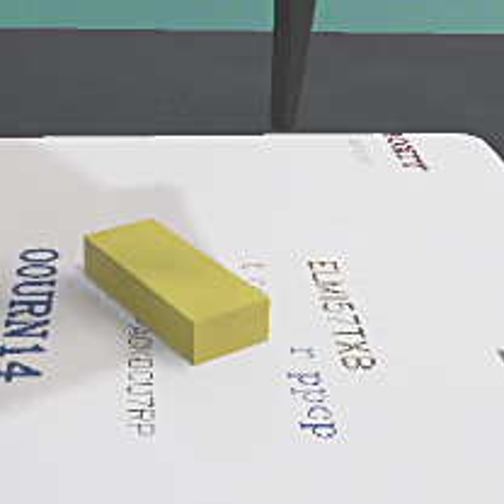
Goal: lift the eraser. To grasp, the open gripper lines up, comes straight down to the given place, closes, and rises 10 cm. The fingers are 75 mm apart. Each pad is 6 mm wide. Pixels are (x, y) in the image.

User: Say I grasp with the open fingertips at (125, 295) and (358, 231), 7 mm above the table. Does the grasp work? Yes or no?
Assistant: Yes
